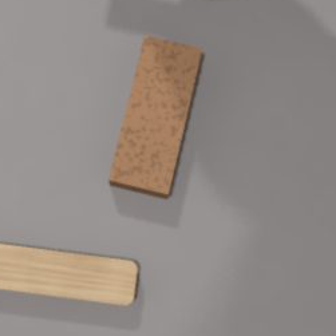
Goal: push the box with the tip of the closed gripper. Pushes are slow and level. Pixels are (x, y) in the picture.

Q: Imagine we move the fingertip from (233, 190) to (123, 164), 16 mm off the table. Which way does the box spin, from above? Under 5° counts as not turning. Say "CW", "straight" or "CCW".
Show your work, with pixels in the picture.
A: In the picture, it goes mostly left.
The center of mass is at (155, 118).
The push's line passes below the center of mass.
Pushing left, below the center of mass, turns it clockwise.
Answer: CW
